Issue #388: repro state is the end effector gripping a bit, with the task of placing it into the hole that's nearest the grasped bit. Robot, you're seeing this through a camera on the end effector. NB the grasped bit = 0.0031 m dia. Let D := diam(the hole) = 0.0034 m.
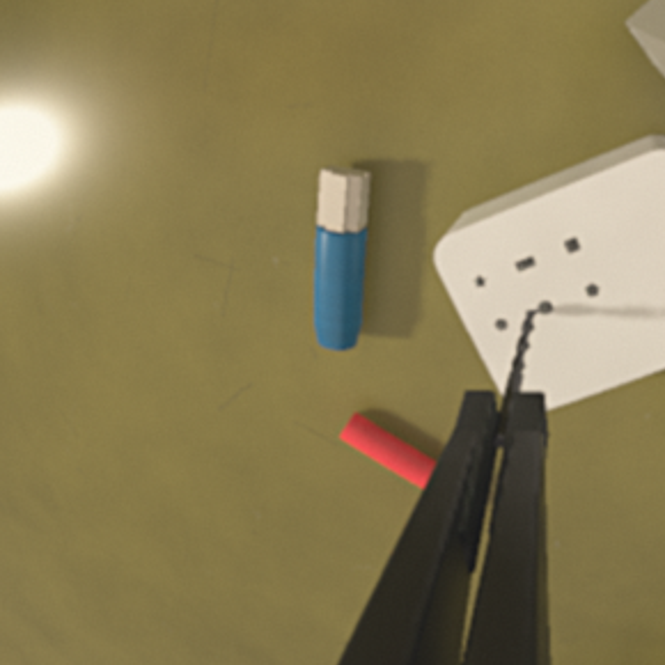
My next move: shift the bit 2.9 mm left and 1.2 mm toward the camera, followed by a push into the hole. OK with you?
No. That move goes the wrong way. Tilt the bit's tail end 6° toward the camera, pivoting on its leading end. Move the bit 2.9 mm right and 1.2 mm toward the camera. Then slide it straight in.
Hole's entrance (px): (546, 308)
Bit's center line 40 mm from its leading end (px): (506, 416)
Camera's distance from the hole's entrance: 16.5 cm
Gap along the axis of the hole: 1.9 mm
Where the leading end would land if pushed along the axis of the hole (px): (533, 308)
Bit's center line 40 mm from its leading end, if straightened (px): (506, 395)
